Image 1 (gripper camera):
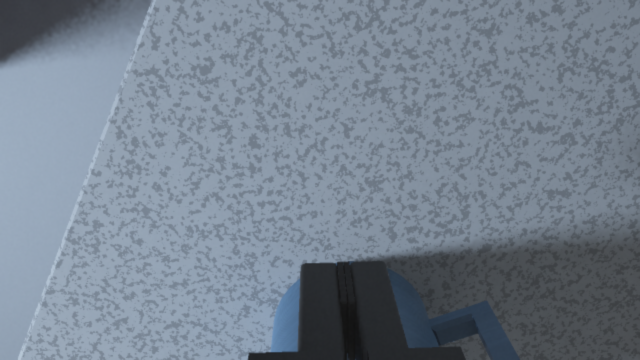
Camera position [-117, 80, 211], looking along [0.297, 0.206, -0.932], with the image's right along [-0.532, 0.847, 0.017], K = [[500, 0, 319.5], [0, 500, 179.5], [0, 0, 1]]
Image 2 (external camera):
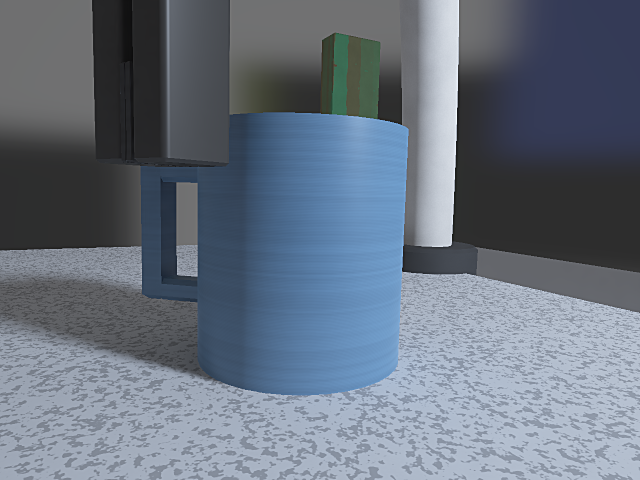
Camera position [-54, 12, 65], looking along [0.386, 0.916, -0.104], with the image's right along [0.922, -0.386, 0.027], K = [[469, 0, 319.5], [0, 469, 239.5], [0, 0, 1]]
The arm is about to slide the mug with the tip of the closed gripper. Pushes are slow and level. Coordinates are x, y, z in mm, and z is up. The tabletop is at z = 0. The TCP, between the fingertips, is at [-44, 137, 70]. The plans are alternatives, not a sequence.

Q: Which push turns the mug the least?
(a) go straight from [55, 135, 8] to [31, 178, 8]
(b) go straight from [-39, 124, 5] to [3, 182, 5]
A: (b)

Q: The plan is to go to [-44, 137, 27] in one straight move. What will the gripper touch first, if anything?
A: Nothing
